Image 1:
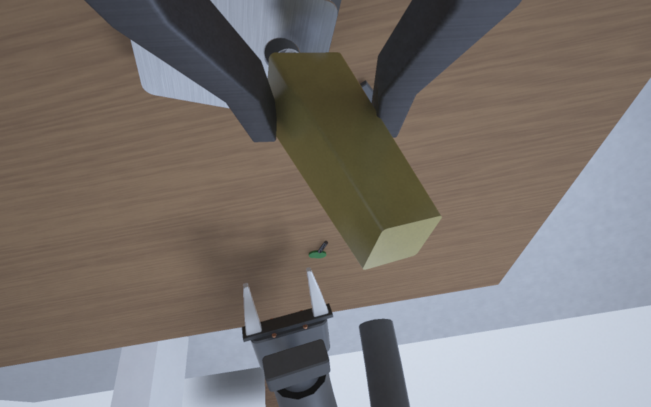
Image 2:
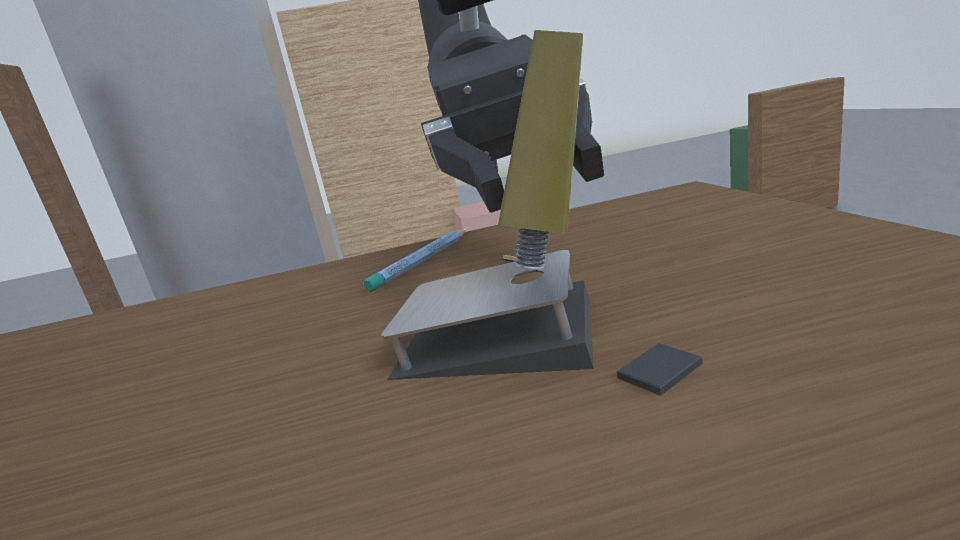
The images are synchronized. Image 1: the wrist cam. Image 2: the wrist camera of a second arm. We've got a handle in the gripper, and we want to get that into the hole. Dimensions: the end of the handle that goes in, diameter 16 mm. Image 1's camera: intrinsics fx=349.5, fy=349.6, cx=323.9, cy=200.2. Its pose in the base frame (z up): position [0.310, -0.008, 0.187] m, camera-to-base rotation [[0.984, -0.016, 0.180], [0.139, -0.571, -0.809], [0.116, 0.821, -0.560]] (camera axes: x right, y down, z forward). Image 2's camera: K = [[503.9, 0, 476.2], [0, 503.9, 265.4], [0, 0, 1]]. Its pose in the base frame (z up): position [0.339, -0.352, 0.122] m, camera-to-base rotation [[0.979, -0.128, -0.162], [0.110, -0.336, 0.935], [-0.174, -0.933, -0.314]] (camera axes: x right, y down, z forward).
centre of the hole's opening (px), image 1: [282, 55]
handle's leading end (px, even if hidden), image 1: [286, 63]
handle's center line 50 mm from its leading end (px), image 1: [327, 127]
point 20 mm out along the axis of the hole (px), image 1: [278, 80]
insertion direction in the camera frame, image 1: [0.02, -0.81, 0.59]
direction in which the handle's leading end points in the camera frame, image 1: [-0.38, -0.73, 0.57]
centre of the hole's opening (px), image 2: [526, 276]
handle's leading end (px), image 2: [529, 265]
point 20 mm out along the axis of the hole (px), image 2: [516, 240]
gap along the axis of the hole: 5 mm
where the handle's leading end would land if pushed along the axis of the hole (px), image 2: [532, 275]
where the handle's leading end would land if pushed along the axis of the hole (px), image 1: [287, 57]

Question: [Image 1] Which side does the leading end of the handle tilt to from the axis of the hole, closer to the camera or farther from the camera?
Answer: farther

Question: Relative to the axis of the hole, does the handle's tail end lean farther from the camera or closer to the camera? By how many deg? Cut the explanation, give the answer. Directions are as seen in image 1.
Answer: closer, 7°

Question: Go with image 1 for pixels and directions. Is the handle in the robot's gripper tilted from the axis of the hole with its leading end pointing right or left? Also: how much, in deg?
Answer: left, 22°

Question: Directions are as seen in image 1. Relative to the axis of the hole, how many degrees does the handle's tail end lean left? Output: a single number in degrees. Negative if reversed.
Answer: -22

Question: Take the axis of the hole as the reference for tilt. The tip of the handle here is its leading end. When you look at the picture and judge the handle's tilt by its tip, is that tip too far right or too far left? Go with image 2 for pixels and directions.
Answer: The tip is too far left.

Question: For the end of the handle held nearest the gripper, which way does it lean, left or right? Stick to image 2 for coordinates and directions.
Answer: right

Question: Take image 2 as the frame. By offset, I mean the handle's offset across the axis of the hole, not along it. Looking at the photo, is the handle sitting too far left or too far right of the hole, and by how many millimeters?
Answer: Too far right, 3 mm
